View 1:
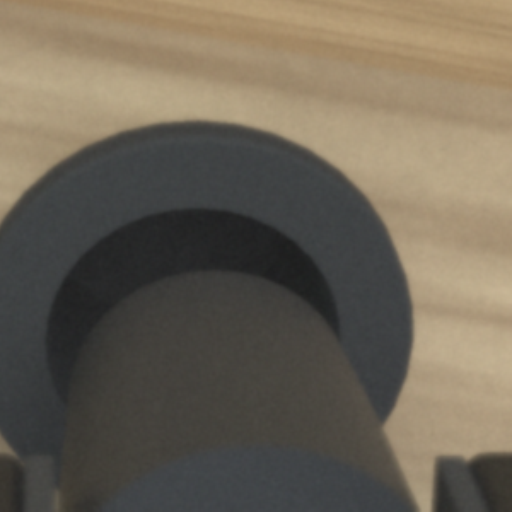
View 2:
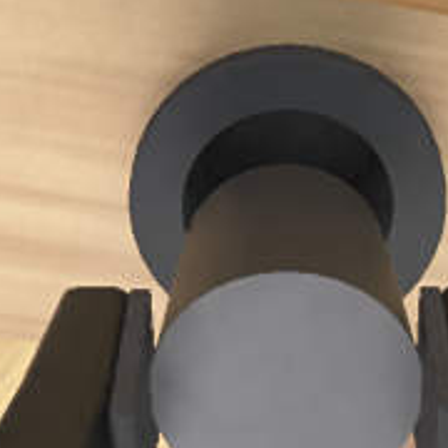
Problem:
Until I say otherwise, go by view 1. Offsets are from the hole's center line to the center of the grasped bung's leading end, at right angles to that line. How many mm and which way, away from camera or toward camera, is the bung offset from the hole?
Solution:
0.8 mm toward the camera.
